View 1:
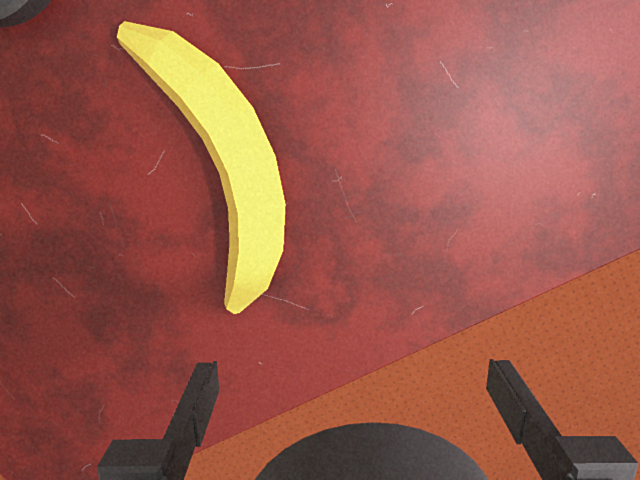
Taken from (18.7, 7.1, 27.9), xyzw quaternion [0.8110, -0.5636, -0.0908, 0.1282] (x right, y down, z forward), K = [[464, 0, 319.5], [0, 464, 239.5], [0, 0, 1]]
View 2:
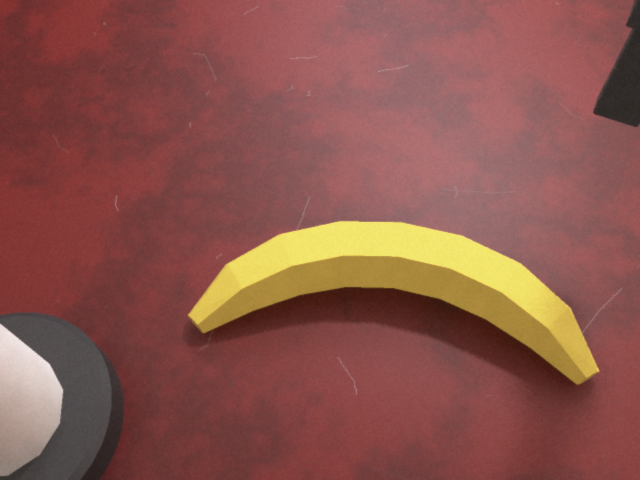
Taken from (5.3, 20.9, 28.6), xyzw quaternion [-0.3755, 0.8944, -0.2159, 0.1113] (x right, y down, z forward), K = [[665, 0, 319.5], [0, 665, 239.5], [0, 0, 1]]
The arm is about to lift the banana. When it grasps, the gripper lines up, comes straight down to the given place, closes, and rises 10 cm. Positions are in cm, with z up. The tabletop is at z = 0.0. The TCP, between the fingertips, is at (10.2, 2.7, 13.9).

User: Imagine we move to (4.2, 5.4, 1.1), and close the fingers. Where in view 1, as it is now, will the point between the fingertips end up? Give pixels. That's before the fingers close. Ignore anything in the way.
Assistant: (267, 319)

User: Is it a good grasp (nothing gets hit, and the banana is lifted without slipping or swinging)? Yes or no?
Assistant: No

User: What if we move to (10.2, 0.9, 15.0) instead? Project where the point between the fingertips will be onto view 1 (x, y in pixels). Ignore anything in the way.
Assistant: (404, 409)

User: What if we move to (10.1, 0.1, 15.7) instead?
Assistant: (431, 433)
